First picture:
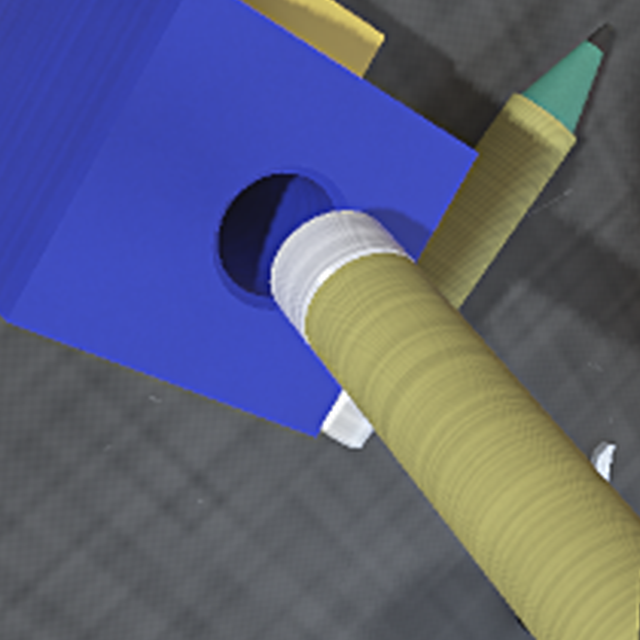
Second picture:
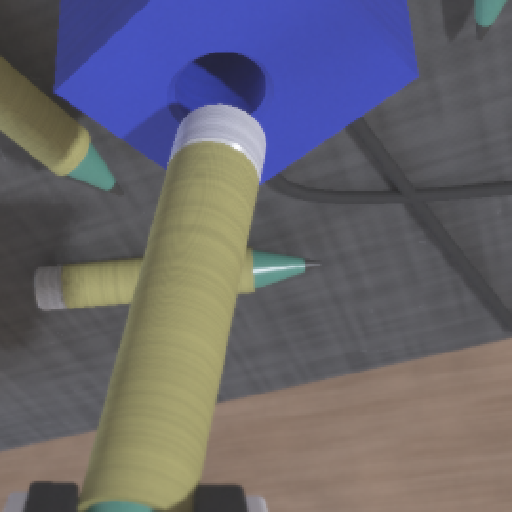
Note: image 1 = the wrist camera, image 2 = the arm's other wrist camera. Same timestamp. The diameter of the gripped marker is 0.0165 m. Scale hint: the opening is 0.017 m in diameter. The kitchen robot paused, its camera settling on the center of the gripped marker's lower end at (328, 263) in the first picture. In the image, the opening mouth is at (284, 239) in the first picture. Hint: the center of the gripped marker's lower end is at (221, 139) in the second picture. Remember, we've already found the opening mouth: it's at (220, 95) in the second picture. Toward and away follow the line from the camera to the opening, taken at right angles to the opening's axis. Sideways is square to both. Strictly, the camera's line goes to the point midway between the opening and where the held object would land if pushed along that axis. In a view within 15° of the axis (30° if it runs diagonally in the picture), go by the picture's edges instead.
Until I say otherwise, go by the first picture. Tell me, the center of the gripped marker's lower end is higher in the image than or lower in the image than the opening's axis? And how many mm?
higher, 0.8 mm
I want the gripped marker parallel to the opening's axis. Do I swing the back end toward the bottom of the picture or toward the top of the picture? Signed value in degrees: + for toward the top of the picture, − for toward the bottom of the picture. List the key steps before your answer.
Leading end at (328, 263)
50 mm back along its center line: (533, 511)
If it were straight, that would be at (564, 430)
The difference has a component of 84.9 px toward the bottom of the picture
At about 9.32 px/mm, that's 84.9 / 9.32 = 9.1 mm
Its back end leans asin(9.1 / 50) = 10° that way, so its leading end points toward the top of the picture
Final answer: 10
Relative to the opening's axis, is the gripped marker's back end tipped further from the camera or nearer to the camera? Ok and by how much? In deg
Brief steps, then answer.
If it were straight, the gripped marker would be seen about 36° from end-on
It's seen about 42° from end-on
Its back end leans 42 - 36 = 6° further from the camera, so its leading end points nearer to the camera
Final answer: further, 6°
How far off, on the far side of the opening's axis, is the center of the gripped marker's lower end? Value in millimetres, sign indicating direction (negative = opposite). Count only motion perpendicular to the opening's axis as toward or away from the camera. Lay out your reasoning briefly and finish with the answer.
The first picture: leading end at (328, 263), opening at (284, 239)
The second picture: leading end at (221, 139), opening at (220, 95)
Let g be the gap along the axis, d the offset away from the first picture's camera, and s the offset downward in the first picture
s ≈ -0.8 mm
In the first picture it looks 6.0 mm out along the axis: 0.56 g + 0.83 d = 6.0
In the second picture it looks 0.0 mm across the axis (right is positive): -0.83 d - 0.55 s = 0.0
Solving: g = 9.9 mm, d = 0.5 mm
Final answer: 0.5
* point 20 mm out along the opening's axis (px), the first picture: (363, 296)
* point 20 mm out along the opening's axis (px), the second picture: (223, 178)
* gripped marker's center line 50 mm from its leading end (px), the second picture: (171, 353)
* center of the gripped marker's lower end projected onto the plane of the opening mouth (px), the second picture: (220, 100)
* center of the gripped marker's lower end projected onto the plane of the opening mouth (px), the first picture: (291, 236)
